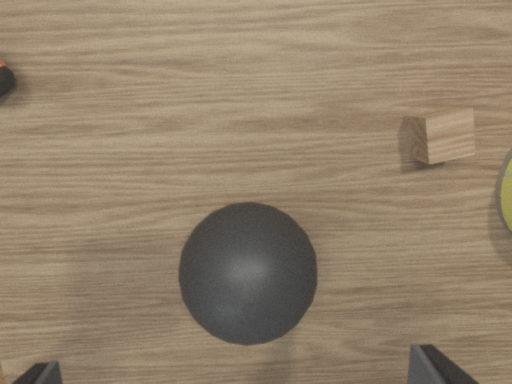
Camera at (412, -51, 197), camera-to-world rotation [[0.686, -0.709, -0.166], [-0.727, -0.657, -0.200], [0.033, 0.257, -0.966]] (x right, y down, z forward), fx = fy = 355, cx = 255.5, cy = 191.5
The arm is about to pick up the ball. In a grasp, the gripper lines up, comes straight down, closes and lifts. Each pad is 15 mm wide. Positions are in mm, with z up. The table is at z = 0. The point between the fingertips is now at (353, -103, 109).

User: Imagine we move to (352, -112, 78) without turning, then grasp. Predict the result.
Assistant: The fingers miss it, and close on air.

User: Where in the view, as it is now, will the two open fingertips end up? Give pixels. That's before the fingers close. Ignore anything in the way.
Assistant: (120, 333) and (384, 321)

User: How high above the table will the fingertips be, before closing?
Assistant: 78 mm

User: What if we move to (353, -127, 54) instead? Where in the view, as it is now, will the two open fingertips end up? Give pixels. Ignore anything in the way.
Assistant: (166, 315) and (387, 305)

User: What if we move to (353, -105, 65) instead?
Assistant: (118, 300) and (363, 289)

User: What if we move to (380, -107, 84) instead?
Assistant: (153, 282) and (440, 269)

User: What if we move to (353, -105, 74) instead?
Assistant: (110, 313) and (370, 301)

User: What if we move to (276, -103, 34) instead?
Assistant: (45, 362) and (237, 353)

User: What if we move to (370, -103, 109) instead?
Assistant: (98, 343) and (451, 327)

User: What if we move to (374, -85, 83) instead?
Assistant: (92, 253) and (386, 241)
